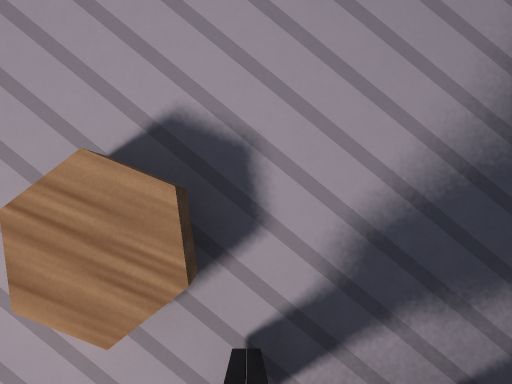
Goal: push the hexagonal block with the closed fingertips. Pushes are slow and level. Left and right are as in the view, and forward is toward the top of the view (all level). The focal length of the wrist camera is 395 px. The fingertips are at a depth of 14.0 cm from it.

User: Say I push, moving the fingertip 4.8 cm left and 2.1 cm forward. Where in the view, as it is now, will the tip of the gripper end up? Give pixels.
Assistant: [111, 318]

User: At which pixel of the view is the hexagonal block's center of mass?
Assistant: [107, 244]

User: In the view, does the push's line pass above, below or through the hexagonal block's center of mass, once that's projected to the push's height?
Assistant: Below it

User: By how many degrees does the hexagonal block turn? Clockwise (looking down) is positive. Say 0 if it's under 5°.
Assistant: 24

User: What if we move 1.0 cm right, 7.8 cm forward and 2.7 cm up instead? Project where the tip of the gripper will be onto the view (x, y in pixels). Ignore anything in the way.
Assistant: [278, 146]
